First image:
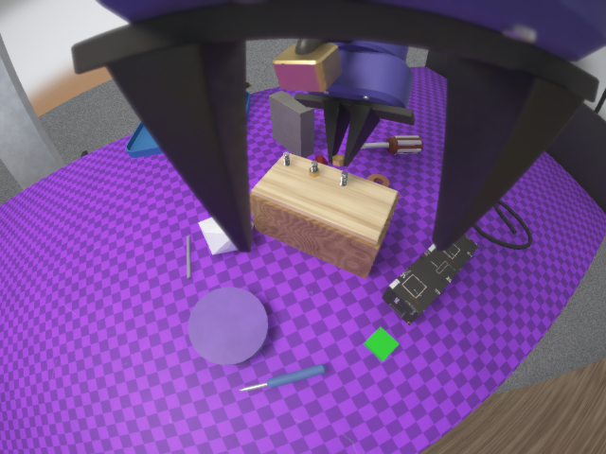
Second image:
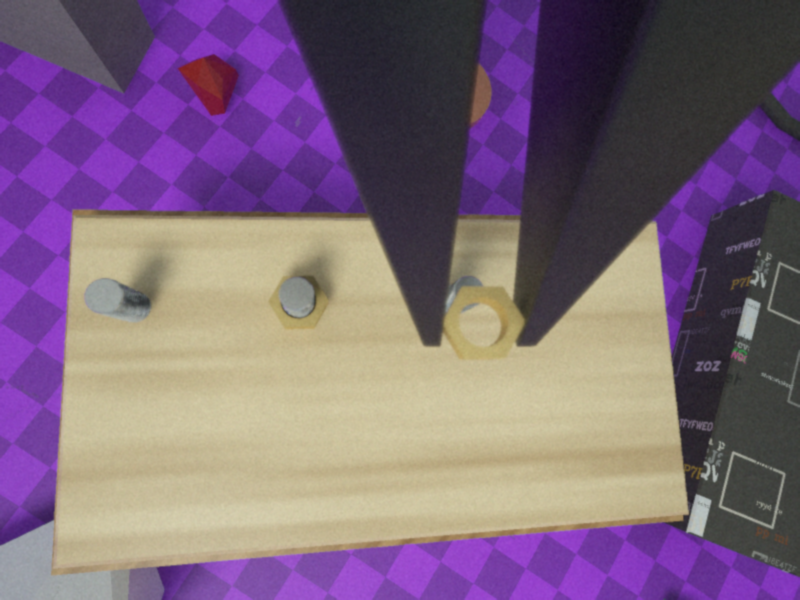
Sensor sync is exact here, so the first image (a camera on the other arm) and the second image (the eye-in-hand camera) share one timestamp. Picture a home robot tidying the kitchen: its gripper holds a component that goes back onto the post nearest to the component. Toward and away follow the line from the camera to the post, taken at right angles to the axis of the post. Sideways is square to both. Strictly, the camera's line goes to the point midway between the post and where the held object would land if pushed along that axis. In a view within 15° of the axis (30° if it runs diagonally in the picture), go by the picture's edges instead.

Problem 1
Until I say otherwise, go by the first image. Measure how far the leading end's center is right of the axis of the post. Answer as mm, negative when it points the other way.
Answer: -6
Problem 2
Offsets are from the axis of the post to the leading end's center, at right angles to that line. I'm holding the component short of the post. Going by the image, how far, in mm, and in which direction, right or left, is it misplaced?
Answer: 6 mm, left
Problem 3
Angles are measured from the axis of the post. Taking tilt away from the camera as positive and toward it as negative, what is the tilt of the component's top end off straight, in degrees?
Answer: +3°
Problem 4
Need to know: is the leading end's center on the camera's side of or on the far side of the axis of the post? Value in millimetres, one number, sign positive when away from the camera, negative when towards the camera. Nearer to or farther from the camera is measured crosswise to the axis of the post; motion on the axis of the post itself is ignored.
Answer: -6
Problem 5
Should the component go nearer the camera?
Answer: No
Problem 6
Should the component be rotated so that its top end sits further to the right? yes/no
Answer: yes
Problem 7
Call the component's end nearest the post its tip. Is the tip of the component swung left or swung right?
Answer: It's swung right.
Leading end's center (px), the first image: (338, 162)
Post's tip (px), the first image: (344, 173)
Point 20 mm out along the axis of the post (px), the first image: (346, 155)
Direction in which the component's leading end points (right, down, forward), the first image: [0.14, 0.65, 0.74]
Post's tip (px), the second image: (469, 291)
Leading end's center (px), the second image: (477, 325)
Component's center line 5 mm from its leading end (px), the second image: (483, 322)
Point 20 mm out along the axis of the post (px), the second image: (511, 268)
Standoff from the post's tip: 16 mm
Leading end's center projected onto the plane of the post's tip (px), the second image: (449, 334)
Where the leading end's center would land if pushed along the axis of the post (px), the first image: (337, 176)
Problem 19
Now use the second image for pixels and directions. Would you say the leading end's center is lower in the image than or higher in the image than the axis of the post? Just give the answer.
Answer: Lower
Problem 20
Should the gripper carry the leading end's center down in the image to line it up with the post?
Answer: No
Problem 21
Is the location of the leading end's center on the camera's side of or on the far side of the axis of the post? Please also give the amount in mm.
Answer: 7 mm to the camera's side
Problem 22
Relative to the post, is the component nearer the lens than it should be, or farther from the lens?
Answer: Nearer
